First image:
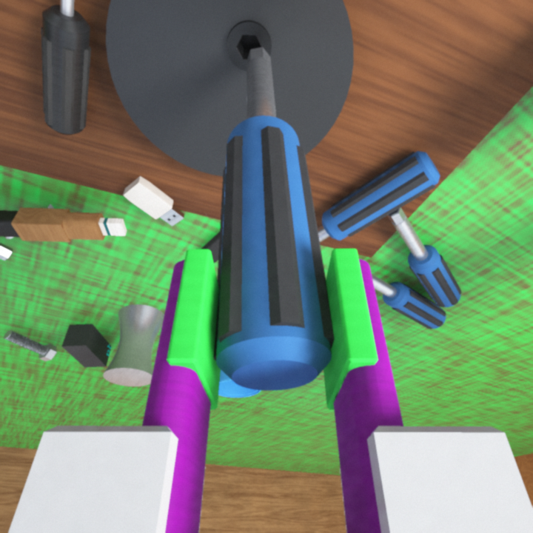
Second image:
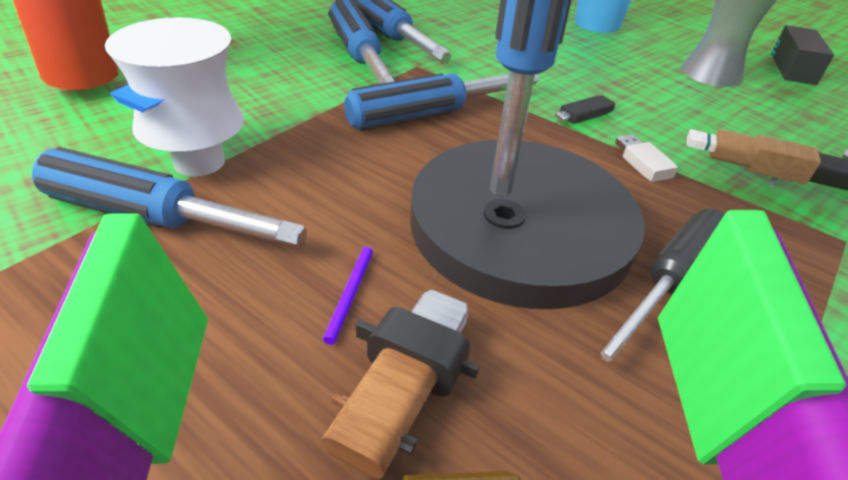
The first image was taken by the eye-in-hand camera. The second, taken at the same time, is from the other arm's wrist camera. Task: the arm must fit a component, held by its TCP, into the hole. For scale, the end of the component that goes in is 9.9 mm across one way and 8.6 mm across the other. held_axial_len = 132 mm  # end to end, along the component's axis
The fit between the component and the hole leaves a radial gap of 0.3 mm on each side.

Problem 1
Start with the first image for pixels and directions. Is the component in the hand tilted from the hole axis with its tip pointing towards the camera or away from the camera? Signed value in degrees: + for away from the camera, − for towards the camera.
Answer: -2

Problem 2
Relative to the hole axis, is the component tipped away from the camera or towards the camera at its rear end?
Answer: away

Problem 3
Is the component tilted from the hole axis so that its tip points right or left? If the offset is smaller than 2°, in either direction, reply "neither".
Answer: neither

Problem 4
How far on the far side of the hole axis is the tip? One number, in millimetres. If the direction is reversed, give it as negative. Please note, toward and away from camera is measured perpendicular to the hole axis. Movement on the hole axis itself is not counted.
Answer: 0.2

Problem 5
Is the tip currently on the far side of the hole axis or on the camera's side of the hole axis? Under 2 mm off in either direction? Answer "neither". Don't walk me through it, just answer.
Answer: neither

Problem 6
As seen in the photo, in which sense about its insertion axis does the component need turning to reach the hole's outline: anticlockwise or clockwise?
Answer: clockwise

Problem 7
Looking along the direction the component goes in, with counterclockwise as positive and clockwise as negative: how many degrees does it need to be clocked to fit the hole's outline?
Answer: -12°

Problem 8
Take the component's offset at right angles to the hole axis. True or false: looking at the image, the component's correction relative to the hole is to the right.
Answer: False

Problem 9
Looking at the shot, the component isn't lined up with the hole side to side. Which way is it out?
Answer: Right
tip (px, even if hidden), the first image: (258, 58)
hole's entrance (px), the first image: (249, 47)
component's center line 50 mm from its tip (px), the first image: (262, 128)
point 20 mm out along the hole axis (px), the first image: (248, 68)
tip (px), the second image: (500, 191)
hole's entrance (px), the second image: (505, 212)
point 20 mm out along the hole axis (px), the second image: (512, 176)
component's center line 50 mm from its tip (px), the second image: (519, 85)
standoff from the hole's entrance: 10.5 mm
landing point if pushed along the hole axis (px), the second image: (496, 209)
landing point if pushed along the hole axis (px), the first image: (258, 48)

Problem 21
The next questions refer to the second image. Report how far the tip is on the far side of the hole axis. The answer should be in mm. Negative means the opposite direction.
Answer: 0.5
